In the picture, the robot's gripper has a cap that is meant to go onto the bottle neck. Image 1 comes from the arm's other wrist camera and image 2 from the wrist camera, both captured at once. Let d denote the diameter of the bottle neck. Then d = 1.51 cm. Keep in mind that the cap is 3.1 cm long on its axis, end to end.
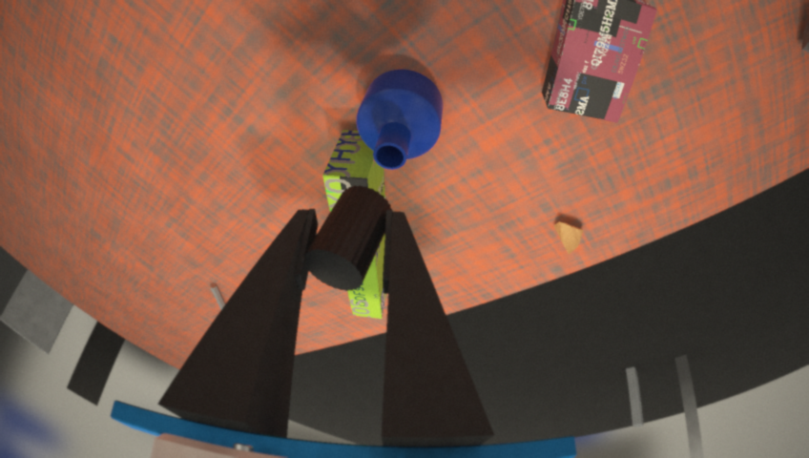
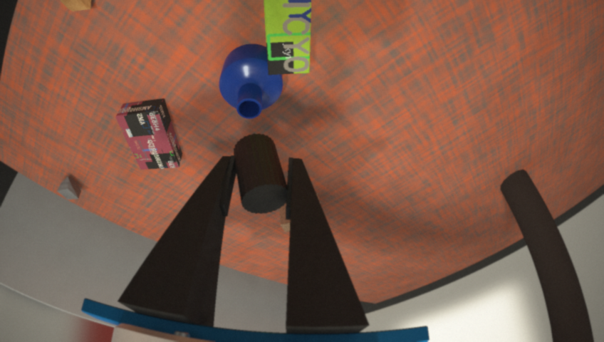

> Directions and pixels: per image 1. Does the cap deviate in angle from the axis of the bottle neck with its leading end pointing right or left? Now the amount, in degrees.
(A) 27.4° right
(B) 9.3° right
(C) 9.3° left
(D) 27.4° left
B

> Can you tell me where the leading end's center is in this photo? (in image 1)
[366, 207]

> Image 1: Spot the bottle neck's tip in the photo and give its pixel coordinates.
[389, 156]

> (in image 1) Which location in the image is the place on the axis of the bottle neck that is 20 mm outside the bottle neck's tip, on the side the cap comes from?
[382, 186]

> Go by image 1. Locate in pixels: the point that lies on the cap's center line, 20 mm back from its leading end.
[345, 245]

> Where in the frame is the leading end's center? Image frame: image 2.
[254, 149]

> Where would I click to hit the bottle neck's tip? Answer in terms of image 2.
[249, 109]

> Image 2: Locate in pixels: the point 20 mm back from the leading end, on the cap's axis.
[261, 179]

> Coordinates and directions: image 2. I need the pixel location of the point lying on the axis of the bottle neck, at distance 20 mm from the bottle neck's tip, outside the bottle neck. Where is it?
[247, 131]

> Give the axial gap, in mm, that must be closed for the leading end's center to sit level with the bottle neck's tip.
33.5 mm

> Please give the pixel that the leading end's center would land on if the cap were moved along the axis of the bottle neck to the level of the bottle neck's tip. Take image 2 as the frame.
[255, 109]

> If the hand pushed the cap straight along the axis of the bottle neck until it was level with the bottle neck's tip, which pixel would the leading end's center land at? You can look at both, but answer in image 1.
[381, 154]
